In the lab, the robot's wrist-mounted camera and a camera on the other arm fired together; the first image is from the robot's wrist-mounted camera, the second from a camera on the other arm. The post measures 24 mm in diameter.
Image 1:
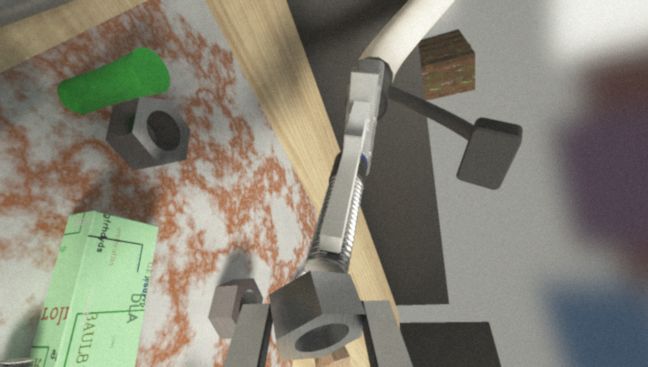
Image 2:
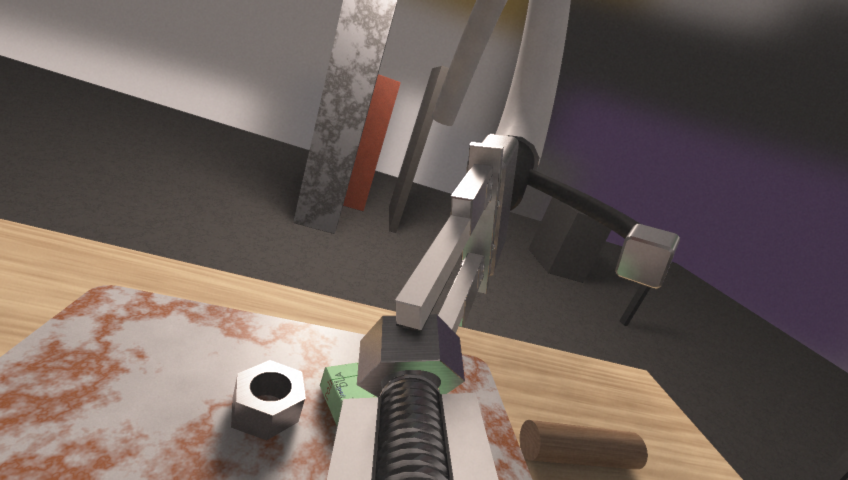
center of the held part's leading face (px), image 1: [311, 295]
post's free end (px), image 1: [325, 273]
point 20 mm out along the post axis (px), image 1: [316, 310]
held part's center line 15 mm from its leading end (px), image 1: [319, 326]
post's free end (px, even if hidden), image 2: [410, 399]
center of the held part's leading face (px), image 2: [411, 383]
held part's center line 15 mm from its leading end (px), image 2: [410, 350]
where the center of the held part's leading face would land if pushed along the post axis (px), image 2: [411, 407]
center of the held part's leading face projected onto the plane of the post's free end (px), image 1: [317, 271]
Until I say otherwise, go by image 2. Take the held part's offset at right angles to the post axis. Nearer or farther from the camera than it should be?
farther
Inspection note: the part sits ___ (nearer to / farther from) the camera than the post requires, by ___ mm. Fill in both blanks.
Farther from, 4.1 mm
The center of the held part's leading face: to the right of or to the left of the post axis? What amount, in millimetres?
0.6 mm right
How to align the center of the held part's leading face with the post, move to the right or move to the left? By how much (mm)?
0.6 mm left
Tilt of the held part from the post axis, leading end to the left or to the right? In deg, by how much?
1° left
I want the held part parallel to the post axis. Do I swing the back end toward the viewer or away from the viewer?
away
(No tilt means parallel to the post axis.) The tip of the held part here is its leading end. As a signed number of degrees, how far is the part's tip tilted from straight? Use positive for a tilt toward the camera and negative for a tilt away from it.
-28°
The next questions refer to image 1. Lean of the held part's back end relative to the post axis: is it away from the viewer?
no
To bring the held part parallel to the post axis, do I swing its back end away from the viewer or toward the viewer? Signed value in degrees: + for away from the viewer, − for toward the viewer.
5
